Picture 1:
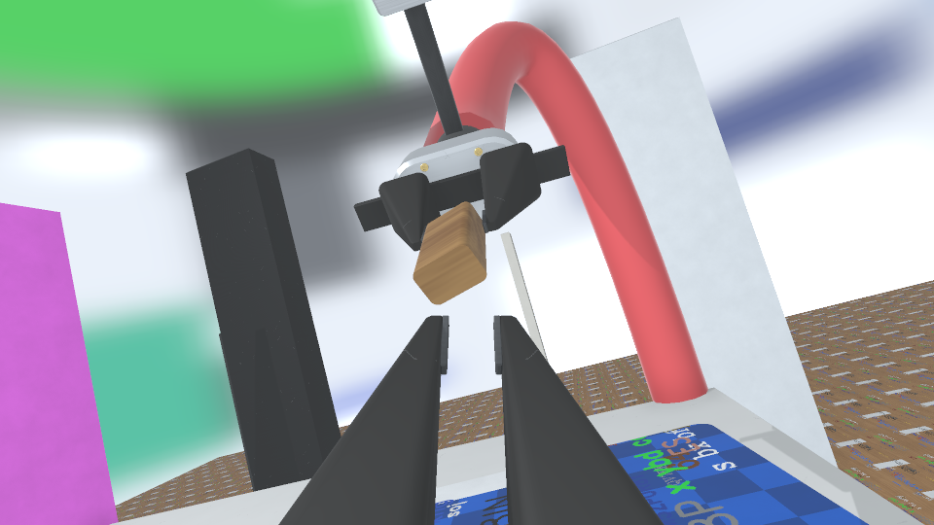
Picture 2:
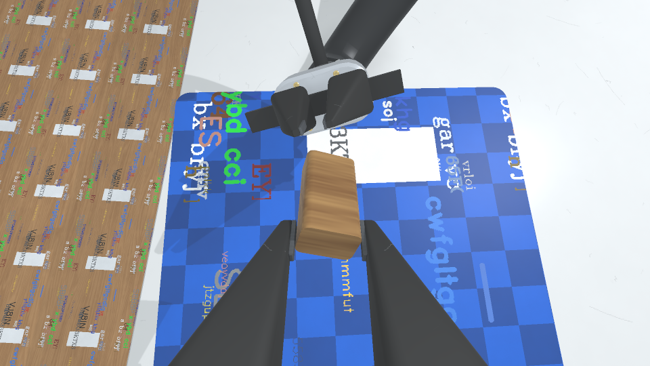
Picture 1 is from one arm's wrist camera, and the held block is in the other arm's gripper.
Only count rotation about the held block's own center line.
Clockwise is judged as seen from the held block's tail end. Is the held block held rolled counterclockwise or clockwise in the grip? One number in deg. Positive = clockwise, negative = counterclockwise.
17
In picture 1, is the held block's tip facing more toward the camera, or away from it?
Toward
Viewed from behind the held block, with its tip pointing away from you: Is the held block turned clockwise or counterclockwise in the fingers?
Clockwise
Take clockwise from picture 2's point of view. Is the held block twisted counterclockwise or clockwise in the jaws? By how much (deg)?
Clockwise, 17°
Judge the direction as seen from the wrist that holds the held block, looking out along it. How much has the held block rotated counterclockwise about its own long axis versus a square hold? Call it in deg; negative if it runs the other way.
-17
